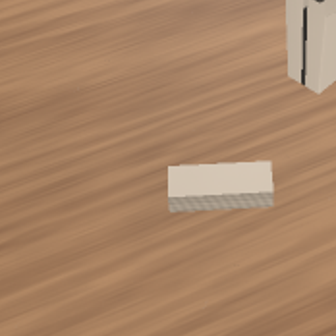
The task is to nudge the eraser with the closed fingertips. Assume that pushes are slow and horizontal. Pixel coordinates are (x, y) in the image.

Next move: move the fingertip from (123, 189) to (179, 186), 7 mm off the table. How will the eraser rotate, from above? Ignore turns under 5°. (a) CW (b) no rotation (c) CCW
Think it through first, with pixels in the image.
In the image, it goes mostly right.
The center of mass is at (220, 186).
The push's line passes through the center of mass.
Pushing right, through the center of mass, slides it with almost no turn.
Answer: b
